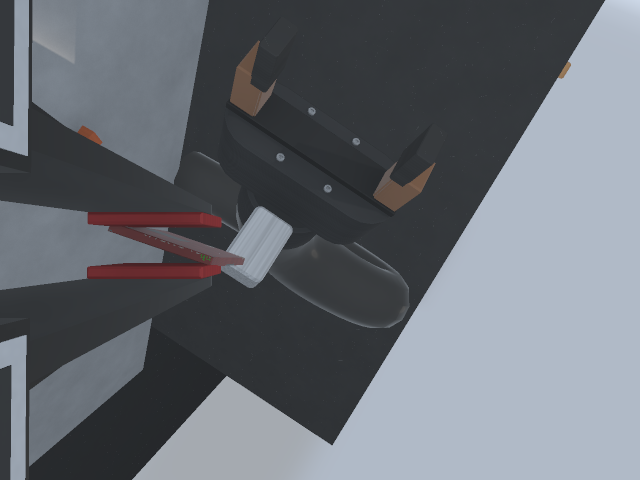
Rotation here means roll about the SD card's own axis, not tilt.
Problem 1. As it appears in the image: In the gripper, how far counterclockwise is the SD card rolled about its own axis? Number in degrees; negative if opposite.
-19

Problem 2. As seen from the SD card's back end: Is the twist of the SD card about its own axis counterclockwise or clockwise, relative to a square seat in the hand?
clockwise

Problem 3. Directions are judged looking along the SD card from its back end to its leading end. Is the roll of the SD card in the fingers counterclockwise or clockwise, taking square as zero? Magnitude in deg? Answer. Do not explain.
19 degrees clockwise

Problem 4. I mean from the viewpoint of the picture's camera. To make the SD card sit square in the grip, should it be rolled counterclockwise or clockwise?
counterclockwise
